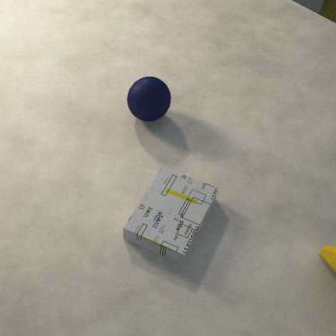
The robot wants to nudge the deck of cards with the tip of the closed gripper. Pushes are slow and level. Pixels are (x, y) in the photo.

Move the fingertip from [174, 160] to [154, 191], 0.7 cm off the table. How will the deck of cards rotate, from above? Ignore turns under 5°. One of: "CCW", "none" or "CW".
CCW
